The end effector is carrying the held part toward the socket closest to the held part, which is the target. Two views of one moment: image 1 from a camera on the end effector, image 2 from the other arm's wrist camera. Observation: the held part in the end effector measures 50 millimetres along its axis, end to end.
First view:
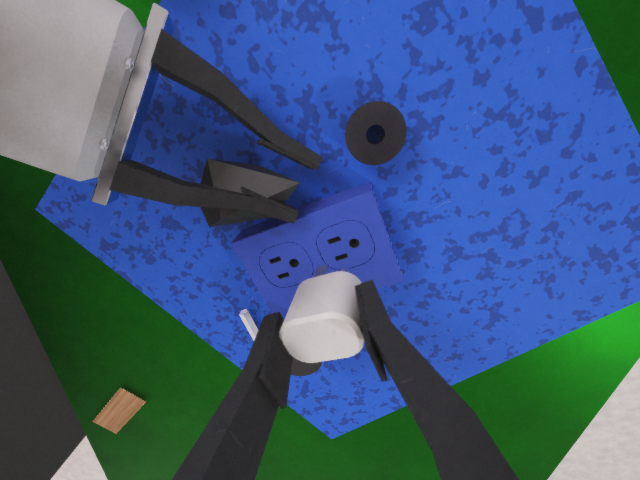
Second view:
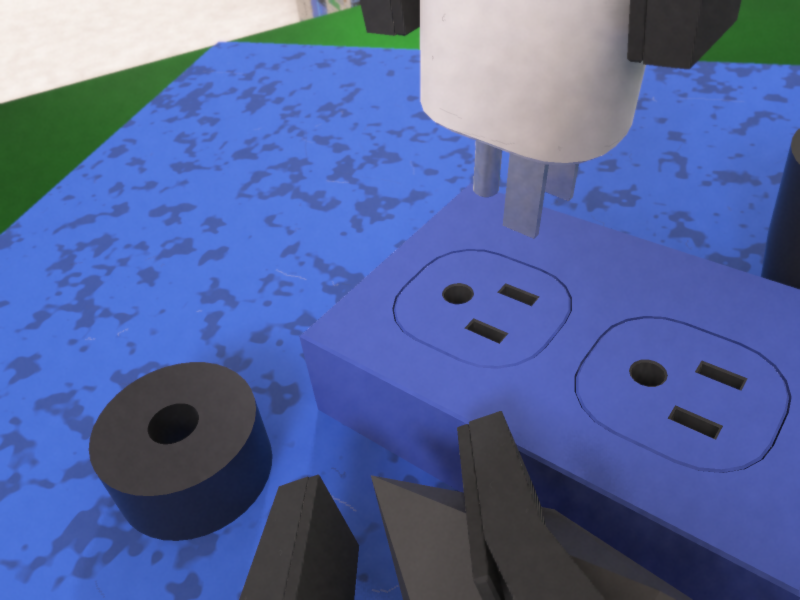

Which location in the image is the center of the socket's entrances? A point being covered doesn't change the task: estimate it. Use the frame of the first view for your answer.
(345, 246)
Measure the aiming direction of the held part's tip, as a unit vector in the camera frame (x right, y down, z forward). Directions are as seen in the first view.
[0.18, -0.44, 0.88]
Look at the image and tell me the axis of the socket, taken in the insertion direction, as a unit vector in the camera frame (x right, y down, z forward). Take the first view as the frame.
[0.10, -0.42, 0.90]
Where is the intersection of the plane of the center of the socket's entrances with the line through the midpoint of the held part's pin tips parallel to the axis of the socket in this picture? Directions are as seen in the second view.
(510, 308)
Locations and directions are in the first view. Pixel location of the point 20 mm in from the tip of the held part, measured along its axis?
(330, 295)
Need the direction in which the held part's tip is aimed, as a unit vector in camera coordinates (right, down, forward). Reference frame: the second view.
[0.03, 0.70, 0.72]
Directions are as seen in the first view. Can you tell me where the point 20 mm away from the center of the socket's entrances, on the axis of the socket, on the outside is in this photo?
(344, 261)
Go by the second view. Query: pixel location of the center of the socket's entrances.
(481, 303)
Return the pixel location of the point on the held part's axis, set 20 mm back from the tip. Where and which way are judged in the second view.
(524, 104)
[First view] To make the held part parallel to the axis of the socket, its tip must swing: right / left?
Left
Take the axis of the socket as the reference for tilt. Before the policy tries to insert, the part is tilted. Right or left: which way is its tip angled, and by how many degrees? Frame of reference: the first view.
Right, 5 degrees
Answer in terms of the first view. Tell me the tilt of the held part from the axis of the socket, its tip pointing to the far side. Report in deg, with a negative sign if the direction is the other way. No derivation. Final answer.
-1
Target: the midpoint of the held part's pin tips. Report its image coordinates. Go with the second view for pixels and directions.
(513, 202)
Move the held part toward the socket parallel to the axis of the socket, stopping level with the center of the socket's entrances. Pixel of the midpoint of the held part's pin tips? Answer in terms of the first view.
(337, 251)
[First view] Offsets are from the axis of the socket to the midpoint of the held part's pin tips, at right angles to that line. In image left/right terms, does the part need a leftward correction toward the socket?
No
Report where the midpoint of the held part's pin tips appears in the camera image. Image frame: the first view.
(335, 273)
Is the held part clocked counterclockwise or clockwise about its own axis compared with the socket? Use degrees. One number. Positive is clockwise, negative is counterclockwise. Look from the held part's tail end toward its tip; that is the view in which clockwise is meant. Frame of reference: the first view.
0
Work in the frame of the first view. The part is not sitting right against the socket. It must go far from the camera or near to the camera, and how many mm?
Near to the camera, by 4 mm.
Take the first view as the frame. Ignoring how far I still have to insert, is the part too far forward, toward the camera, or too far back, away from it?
It's too far back.
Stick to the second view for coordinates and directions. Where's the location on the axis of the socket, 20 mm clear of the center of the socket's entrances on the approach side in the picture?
(480, 226)
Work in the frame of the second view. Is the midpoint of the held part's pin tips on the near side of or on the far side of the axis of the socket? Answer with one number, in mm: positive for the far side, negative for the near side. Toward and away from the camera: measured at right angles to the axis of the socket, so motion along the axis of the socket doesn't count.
-2
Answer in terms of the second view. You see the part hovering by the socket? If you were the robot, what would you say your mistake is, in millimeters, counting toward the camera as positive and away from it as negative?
+2 mm
